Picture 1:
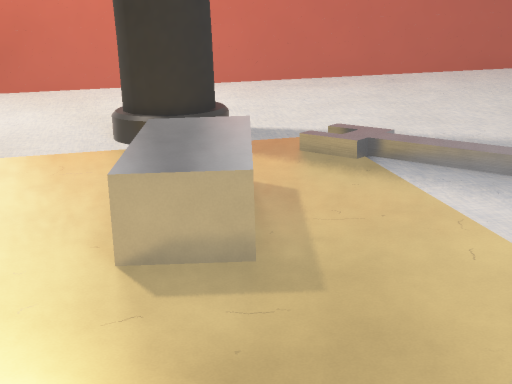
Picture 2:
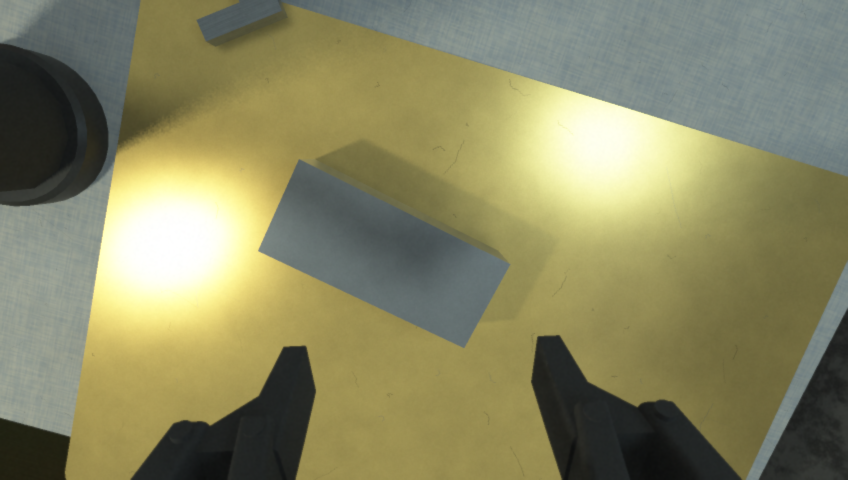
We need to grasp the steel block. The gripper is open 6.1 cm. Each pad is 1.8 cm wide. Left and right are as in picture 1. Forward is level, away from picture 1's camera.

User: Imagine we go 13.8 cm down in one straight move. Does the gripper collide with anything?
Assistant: Yes
